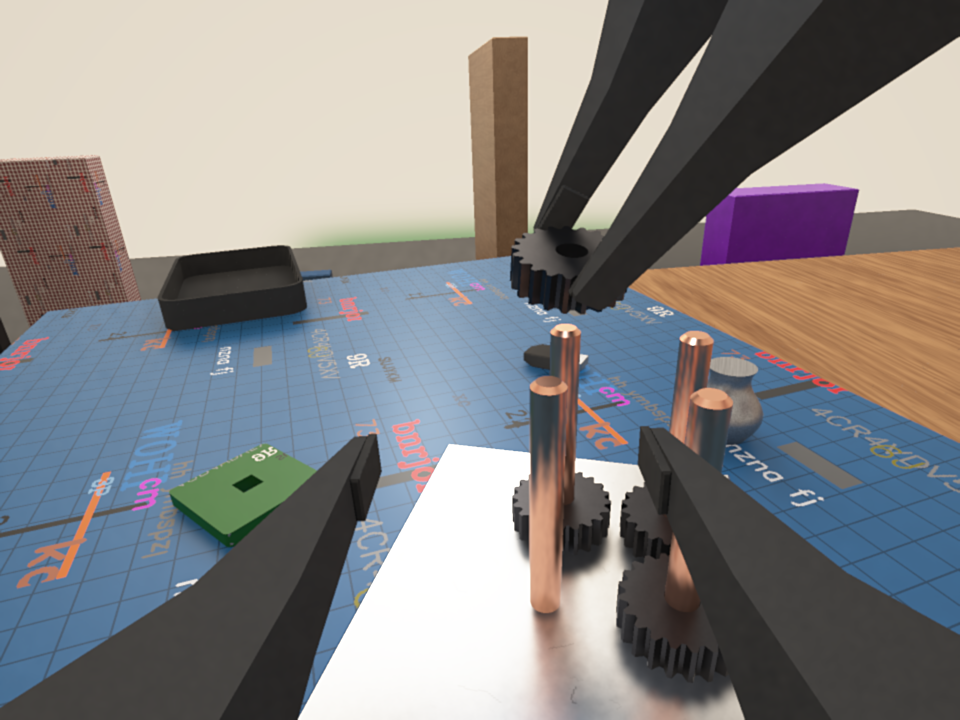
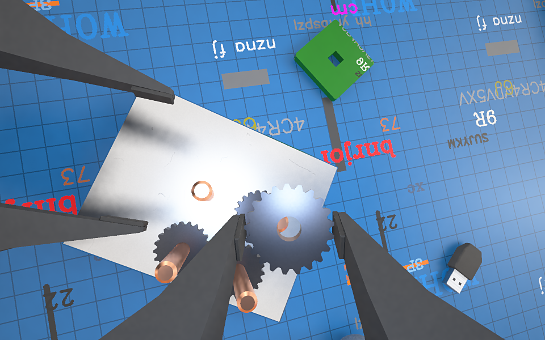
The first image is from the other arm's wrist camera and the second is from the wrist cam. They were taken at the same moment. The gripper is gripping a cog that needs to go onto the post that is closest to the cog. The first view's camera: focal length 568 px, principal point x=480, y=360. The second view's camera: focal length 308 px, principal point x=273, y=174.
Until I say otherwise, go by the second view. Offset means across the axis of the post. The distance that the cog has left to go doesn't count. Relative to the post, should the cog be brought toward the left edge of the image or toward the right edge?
It should be brought toward the left edge.
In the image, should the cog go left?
Yes
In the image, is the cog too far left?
No
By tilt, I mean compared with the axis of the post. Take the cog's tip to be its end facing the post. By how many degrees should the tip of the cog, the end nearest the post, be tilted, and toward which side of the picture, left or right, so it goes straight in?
13° to the left
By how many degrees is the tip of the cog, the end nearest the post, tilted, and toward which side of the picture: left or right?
13° to the right
